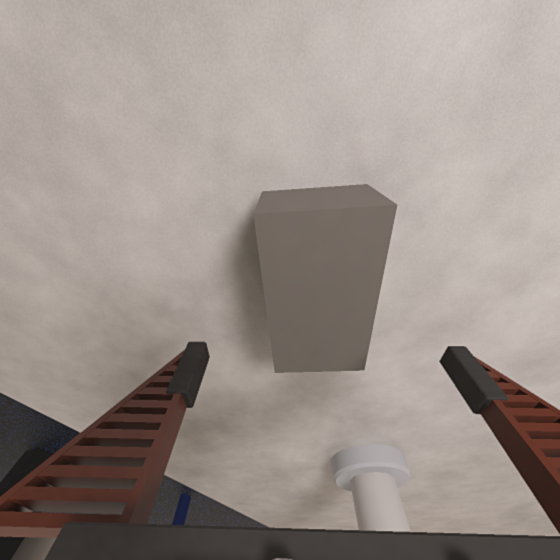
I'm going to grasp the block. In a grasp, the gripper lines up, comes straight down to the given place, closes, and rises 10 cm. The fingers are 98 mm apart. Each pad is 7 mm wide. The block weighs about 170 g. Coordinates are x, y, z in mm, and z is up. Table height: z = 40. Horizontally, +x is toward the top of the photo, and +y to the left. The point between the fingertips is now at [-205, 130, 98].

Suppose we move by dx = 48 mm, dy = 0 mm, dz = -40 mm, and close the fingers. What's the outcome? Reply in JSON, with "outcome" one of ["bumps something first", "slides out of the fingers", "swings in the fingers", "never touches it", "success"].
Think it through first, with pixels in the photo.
Open fingertips: [216, 207] and [434, 209]
Their height above the table: 18 mm
Way in: clear.
The fingers overlap it by 19 mm from their tips.
Width at the pads: 52 mm
Once gripped, the pads press on it head-on.
Weight: about 170 g
Center of mass: [316, 287], 44 mm horizontally from the middle of where it's gripped
The pads can hold that.
Answer: {"outcome": "success"}

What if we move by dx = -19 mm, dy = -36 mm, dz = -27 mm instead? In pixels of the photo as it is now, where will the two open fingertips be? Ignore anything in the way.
[291, 335] and [467, 338]

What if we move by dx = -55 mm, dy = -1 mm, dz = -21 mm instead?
[234, 382] and [392, 385]

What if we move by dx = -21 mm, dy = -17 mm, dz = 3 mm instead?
[251, 385] and [466, 390]

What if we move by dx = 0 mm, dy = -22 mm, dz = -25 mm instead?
[264, 310] and [457, 313]

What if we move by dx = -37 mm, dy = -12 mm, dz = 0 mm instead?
[245, 399] and [439, 403]

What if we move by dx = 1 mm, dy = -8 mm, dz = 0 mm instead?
[227, 348] and [462, 353]

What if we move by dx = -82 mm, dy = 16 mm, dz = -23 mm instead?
[213, 402] and [354, 405]
